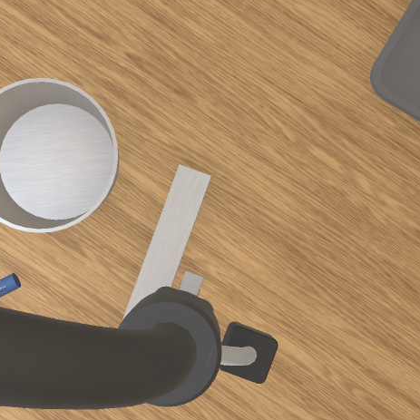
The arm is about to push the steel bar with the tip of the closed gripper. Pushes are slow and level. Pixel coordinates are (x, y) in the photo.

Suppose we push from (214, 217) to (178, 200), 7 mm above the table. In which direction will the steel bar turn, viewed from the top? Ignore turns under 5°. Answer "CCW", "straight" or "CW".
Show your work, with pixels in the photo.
In the photo, it goes mostly left.
The center of mass is at (166, 251).
The push's line passes above the center of mass.
Pushing left, above the center of mass, turns it counterclockwise.
Answer: CCW
